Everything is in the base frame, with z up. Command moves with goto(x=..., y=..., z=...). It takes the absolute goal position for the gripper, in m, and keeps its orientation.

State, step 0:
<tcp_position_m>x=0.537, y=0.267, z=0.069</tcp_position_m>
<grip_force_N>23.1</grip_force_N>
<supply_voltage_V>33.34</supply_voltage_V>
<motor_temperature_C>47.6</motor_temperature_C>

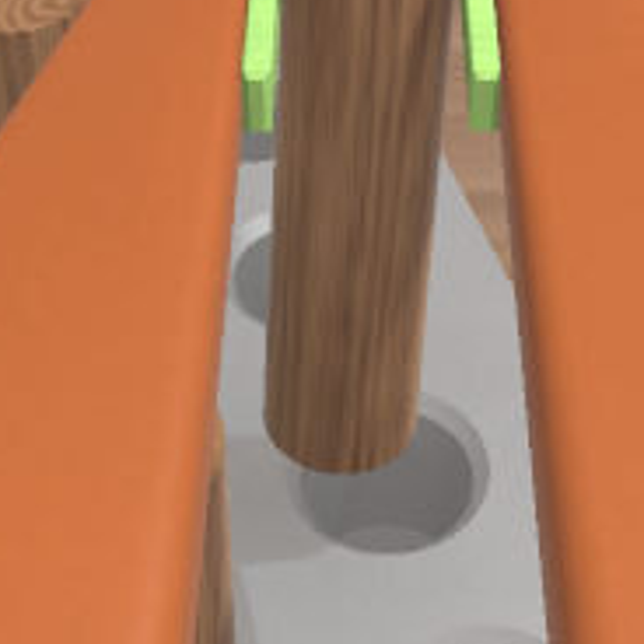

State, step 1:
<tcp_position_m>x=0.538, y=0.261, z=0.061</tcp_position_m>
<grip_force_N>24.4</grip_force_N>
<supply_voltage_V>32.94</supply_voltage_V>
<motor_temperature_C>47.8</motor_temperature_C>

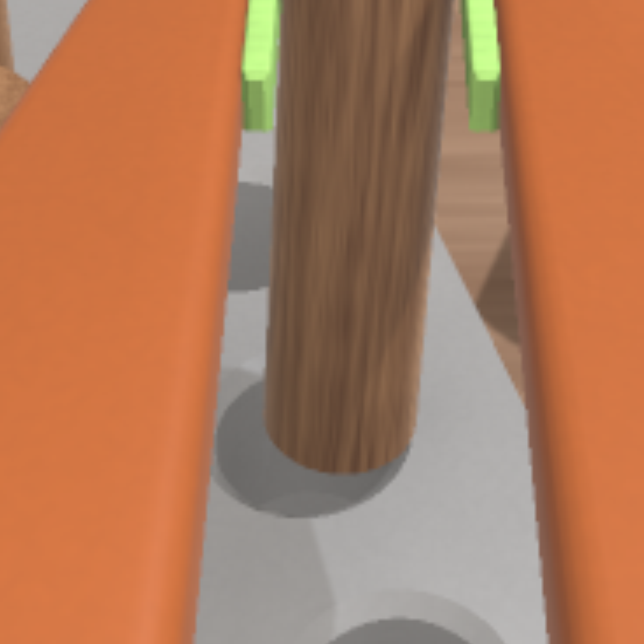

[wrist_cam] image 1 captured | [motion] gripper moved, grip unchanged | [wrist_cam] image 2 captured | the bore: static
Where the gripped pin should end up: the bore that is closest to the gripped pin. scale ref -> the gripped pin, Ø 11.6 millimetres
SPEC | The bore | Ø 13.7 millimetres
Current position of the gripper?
x=0.538, y=0.261, z=0.061

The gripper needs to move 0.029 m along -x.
goto(x=0.509, y=0.261, z=0.061)

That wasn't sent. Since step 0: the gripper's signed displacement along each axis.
x=0.001, y=-0.006, z=-0.008
